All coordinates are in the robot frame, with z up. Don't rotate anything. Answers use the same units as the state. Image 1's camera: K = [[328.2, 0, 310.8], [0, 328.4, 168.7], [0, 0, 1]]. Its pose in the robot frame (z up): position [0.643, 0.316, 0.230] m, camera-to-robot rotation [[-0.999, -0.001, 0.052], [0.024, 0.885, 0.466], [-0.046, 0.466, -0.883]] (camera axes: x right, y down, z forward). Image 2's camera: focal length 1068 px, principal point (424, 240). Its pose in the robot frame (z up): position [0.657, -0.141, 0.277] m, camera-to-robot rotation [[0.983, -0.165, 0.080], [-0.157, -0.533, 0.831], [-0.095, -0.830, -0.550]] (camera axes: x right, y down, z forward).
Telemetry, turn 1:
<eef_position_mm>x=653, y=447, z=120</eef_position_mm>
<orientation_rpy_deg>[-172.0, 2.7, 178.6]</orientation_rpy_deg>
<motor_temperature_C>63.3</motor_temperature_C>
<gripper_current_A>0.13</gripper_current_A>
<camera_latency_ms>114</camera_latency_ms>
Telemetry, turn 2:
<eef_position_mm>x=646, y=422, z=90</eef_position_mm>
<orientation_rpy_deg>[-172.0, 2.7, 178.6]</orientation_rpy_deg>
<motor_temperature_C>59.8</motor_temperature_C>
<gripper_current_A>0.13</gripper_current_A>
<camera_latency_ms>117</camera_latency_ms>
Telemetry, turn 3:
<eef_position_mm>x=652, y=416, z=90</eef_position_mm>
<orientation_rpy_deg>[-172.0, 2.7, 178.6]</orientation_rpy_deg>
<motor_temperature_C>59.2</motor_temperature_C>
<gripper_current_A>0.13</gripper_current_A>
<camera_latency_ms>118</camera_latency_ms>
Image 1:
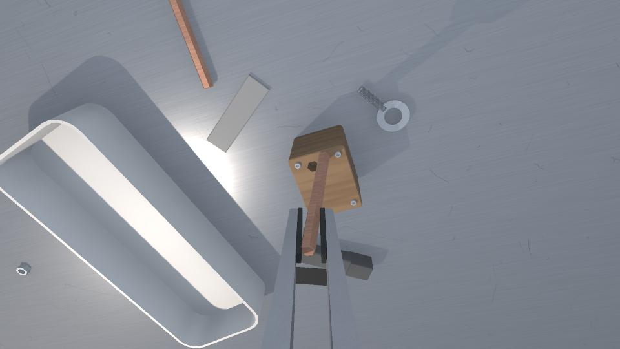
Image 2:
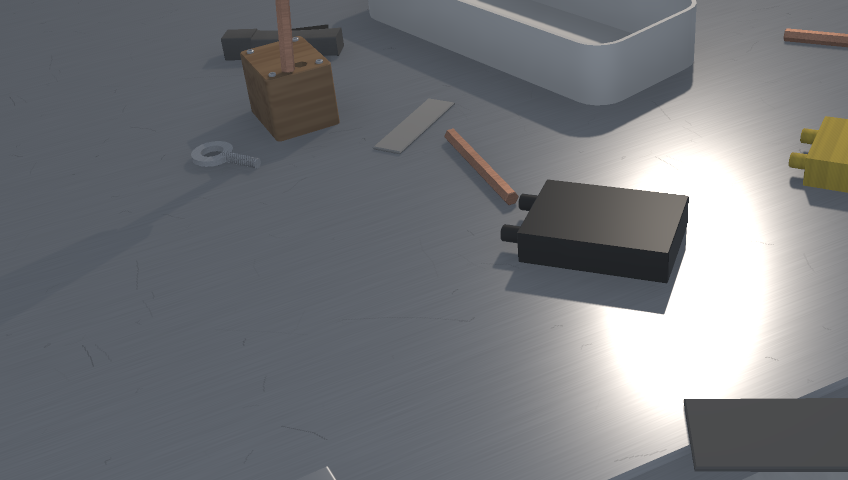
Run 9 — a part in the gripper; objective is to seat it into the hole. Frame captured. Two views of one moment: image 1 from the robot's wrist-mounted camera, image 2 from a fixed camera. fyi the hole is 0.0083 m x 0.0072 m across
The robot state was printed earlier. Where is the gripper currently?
x=652, y=416, z=90

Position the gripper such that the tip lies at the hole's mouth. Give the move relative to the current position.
x=7, y=8, z=-1

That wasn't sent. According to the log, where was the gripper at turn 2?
x=646, y=422, z=90

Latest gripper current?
0.13 A
